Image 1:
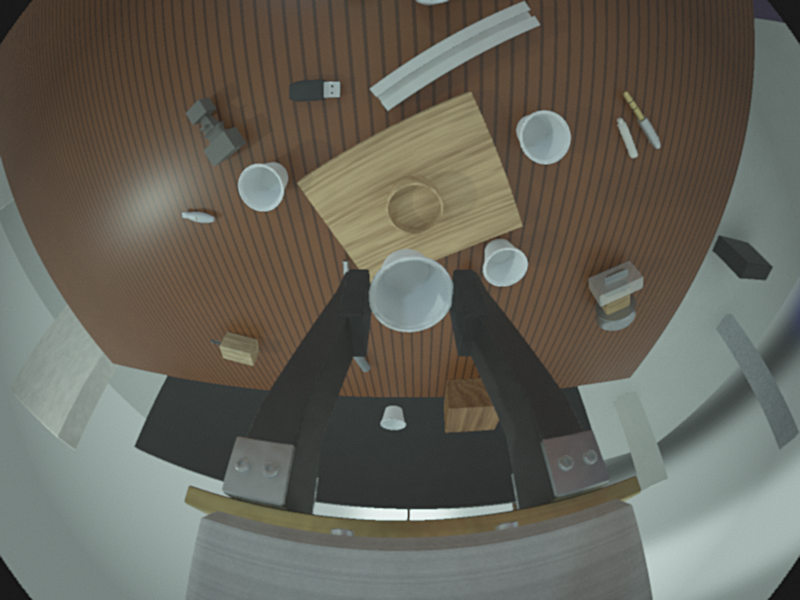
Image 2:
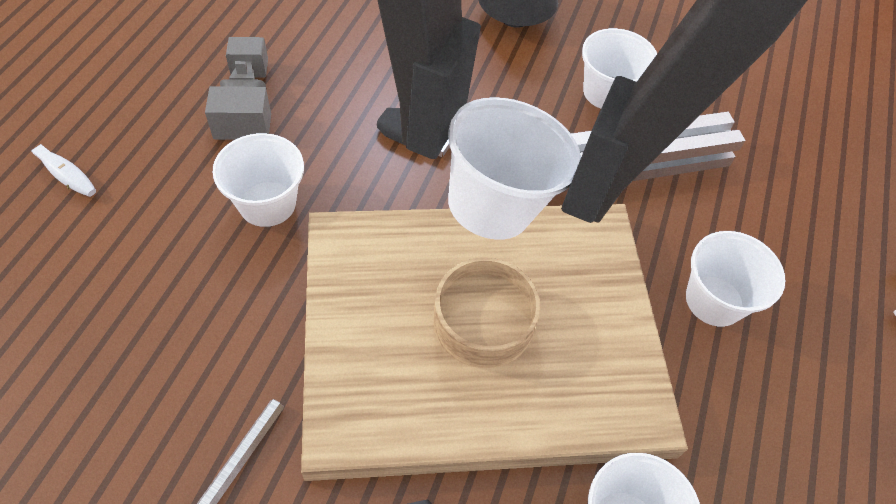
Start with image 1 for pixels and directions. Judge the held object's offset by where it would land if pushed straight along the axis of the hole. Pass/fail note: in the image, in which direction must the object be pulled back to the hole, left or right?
Right
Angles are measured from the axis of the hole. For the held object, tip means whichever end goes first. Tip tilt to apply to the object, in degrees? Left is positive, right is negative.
-7°
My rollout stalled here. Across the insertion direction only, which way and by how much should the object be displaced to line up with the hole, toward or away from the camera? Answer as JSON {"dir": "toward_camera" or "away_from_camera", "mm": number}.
{"dir": "toward_camera", "mm": 6.5}
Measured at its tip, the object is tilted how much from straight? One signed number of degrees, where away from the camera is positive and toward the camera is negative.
+11°
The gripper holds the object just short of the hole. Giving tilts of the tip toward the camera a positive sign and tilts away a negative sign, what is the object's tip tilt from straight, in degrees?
-11°
